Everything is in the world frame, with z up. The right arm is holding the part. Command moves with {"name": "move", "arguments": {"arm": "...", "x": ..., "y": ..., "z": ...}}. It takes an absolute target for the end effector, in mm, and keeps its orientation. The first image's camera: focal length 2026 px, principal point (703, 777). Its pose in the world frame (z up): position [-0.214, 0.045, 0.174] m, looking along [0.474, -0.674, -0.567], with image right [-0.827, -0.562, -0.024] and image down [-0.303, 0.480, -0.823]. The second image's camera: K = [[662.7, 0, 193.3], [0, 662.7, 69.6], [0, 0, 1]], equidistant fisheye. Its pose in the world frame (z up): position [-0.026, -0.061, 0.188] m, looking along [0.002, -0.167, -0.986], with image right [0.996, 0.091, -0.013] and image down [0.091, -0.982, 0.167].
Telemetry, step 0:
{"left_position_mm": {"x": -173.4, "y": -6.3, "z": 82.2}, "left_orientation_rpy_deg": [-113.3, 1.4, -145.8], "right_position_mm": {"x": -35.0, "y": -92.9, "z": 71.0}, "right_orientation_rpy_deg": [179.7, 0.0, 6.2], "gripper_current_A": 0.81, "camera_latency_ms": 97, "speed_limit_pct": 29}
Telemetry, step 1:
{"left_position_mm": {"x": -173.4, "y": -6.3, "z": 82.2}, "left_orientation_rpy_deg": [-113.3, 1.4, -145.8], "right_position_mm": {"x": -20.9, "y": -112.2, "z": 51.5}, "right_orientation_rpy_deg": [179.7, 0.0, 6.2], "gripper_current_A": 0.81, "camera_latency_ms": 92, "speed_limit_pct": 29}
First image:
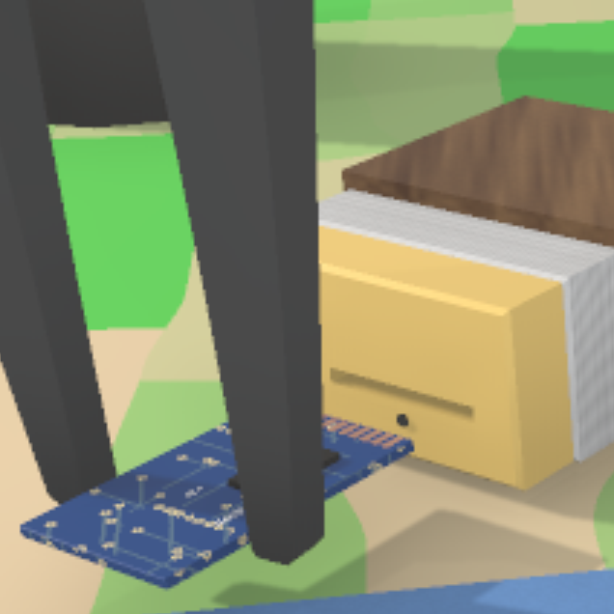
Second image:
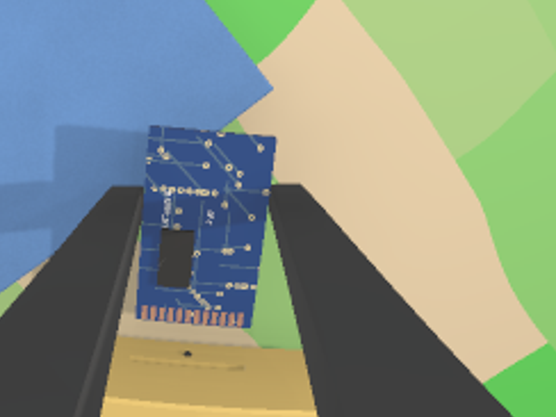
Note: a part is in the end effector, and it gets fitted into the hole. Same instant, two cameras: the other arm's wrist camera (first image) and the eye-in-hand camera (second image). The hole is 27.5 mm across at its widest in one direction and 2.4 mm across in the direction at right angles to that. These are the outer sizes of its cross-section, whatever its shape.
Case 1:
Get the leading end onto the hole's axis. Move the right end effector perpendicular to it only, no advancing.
{"name": "move", "arguments": {"arm": "right", "x": -21.2, "y": -112.2, "z": 51.4}}

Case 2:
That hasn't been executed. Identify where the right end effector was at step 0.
{"x": -35.0, "y": -92.9, "z": 71.0}
